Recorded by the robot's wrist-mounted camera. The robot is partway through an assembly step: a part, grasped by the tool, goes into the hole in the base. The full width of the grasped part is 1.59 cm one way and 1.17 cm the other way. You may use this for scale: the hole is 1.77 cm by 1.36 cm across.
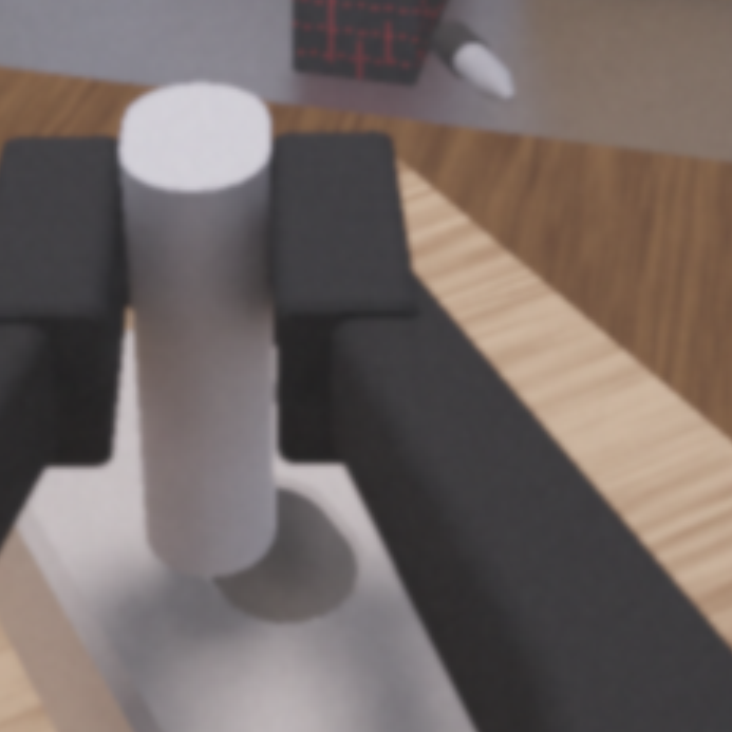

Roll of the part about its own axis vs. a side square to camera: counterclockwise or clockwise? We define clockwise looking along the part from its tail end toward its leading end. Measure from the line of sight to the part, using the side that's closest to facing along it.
Clockwise
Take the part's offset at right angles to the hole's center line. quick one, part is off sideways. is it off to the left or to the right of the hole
to the left
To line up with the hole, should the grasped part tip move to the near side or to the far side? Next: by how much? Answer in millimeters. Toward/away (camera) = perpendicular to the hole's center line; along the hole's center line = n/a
3.0 mm to the far side
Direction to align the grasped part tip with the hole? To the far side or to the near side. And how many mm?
3.0 mm to the far side
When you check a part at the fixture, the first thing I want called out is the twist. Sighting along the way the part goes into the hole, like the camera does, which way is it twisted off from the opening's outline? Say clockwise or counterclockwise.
clockwise
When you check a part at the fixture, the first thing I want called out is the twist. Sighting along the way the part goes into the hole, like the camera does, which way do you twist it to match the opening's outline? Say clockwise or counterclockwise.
counterclockwise
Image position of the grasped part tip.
[210, 508]
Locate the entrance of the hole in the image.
[274, 545]
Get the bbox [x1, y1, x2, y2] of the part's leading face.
[145, 447, 275, 575]
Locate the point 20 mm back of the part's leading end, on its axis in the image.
[203, 332]
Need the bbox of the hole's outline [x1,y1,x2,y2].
[192, 479, 357, 617]
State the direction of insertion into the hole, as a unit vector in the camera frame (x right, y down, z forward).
[0.03, 0.90, 0.44]
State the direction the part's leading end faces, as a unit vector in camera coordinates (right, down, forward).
[0.03, 0.90, 0.44]
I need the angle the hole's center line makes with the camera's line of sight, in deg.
44
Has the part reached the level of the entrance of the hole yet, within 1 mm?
No
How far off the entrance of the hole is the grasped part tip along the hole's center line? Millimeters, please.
7.7 mm
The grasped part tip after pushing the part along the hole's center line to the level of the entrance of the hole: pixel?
[212, 571]
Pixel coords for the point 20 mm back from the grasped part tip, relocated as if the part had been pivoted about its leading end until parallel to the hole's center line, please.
[203, 332]
